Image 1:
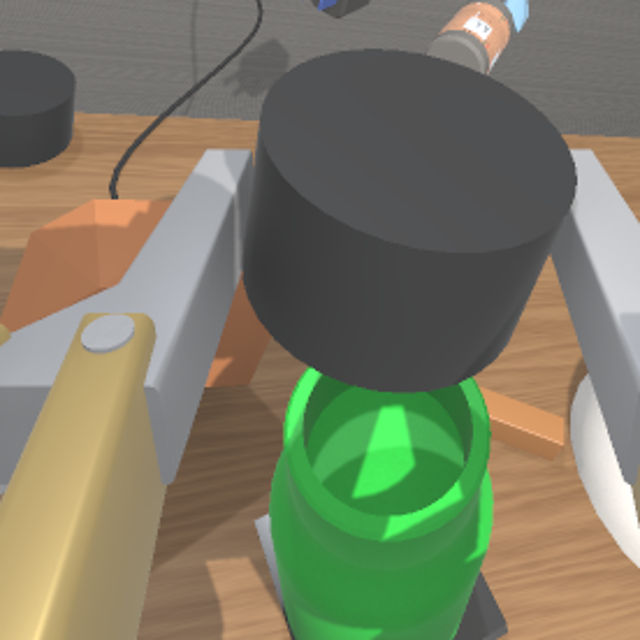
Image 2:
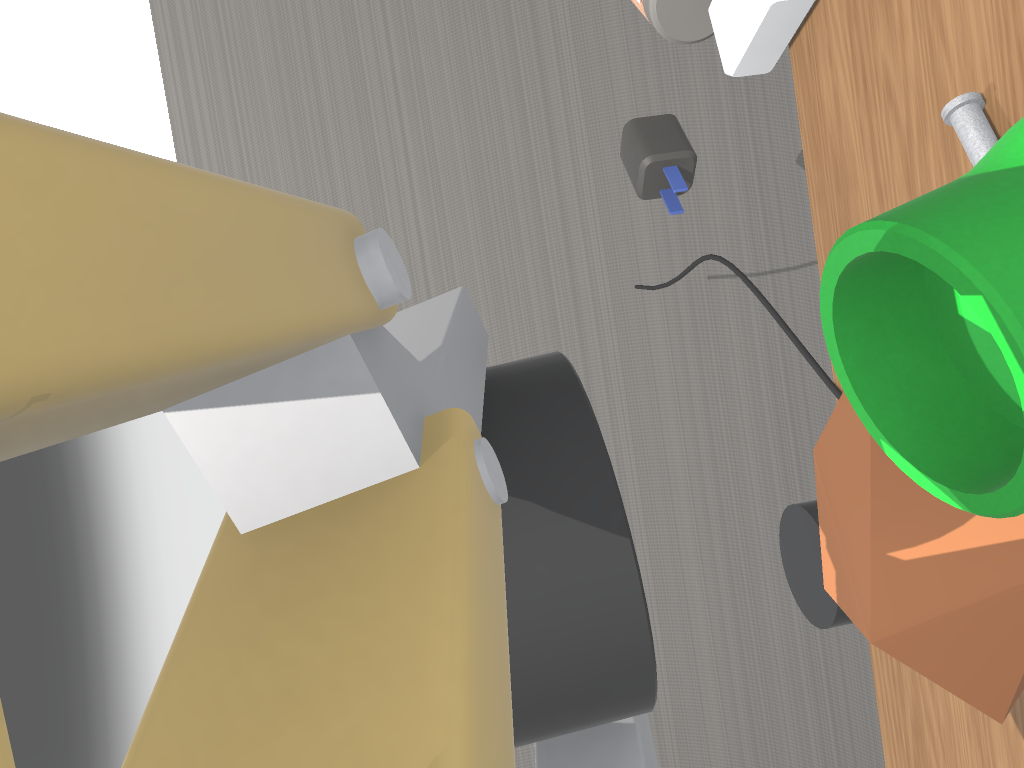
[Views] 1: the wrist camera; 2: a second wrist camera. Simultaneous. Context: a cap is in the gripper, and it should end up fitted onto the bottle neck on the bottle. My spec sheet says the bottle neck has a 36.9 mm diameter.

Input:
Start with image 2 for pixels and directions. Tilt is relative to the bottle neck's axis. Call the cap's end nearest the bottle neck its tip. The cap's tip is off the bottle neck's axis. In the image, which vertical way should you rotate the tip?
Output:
Up
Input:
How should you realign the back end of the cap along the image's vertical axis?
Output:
Tilt it down
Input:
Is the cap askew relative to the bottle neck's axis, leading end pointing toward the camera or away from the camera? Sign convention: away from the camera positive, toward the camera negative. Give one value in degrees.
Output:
-1
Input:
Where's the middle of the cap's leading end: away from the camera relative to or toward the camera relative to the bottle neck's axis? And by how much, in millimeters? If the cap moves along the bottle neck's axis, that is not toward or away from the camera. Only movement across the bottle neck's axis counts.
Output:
Away, 4.8 mm
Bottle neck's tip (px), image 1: [388, 422]
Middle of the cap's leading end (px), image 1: [383, 266]
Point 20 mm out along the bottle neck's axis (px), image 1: [393, 364]
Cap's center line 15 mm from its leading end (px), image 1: [405, 190]
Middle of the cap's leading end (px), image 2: [599, 525]
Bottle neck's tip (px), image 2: [916, 374]
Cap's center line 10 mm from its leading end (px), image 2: [514, 546]
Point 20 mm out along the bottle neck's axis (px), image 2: [766, 447]
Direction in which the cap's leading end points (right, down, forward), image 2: [0.97, -0.23, 0.07]
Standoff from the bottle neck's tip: 40.0 mm
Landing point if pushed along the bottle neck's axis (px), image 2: [895, 381]
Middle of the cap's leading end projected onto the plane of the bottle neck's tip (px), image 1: [376, 398]
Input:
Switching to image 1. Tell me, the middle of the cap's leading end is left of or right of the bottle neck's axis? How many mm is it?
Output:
Left, 2.5 mm
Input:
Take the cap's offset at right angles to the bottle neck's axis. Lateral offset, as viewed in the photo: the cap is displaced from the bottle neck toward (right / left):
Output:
Left
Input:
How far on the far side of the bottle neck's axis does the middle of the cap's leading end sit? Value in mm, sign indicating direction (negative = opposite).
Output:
4.1
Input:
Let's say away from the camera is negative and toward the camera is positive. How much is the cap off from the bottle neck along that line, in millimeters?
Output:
-4.1 mm
